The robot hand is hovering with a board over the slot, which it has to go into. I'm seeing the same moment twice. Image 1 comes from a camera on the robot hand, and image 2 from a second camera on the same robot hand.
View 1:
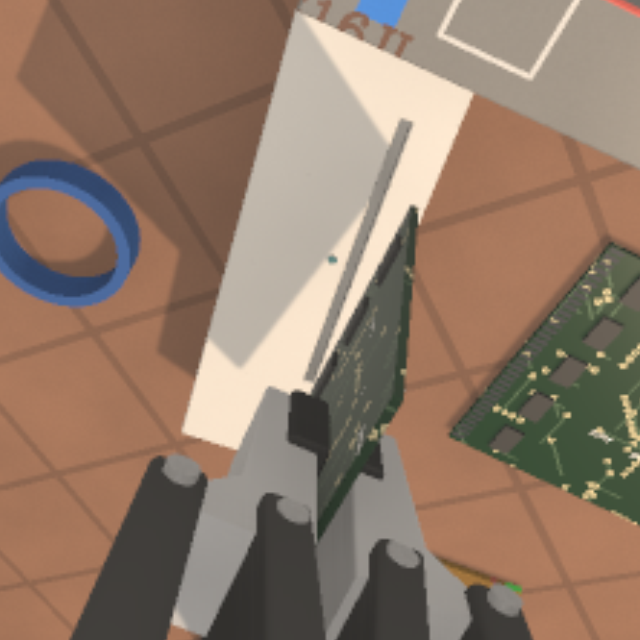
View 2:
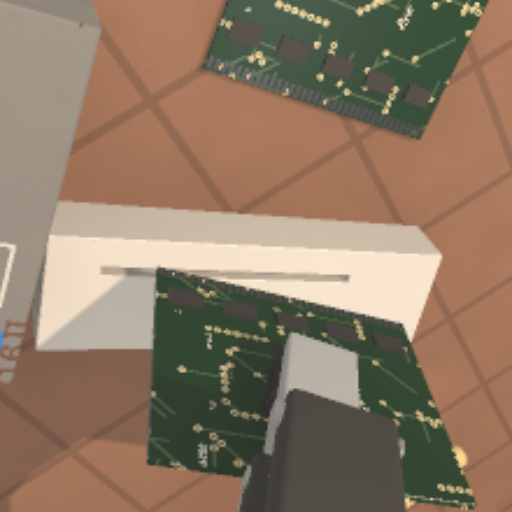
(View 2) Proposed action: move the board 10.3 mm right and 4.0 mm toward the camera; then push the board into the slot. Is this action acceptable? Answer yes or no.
No. That move goes the wrong way. Swing the board's back end 9° right and 5° away from the camera, pivoting on its leading end. Roll it 7° counterclockwise, as seen from its back end. Move the board 10.3 mm left and 4.0 mm toward the camera. Then push it straight in.
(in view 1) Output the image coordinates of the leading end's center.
[337, 348]
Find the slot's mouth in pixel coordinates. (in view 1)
[351, 265]
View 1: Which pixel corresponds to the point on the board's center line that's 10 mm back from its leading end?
[332, 373]
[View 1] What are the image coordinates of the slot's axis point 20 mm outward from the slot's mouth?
[338, 323]
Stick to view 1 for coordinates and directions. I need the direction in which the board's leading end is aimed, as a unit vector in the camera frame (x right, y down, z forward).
[0.12, -0.46, 0.88]
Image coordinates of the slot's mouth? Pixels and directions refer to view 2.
[234, 275]
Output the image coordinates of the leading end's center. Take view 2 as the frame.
[286, 298]
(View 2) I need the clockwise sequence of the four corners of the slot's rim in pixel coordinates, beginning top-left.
[104, 267], [347, 275], [345, 282], [102, 275]
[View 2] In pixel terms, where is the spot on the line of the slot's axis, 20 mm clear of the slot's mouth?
[252, 316]
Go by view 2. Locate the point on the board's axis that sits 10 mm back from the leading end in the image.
[290, 319]
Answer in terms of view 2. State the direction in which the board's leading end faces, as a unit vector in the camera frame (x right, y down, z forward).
[-0.21, -0.50, 0.84]
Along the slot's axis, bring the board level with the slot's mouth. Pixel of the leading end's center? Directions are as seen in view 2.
[271, 270]
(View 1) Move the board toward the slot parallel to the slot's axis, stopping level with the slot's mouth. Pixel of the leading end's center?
[347, 306]
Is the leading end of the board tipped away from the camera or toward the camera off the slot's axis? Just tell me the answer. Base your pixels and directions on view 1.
away
